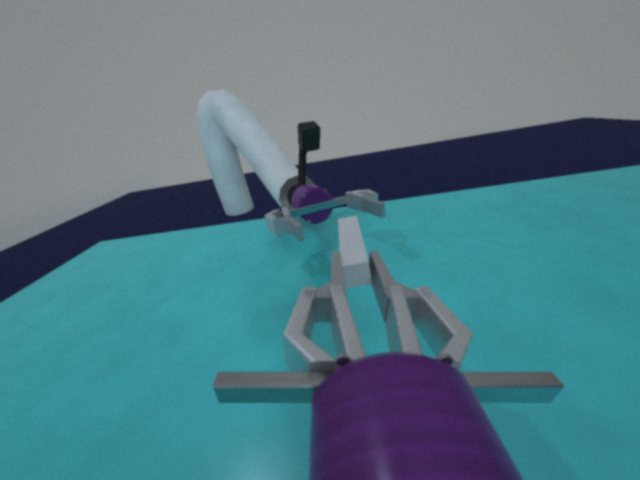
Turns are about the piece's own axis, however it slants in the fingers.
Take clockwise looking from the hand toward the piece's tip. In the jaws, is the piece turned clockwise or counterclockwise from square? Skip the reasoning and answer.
Counterclockwise
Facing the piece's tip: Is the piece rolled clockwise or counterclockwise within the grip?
Clockwise
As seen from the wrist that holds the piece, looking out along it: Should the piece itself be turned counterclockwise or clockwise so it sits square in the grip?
Clockwise
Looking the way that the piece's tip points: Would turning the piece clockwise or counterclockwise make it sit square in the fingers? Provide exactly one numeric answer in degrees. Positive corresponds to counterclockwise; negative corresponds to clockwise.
-13
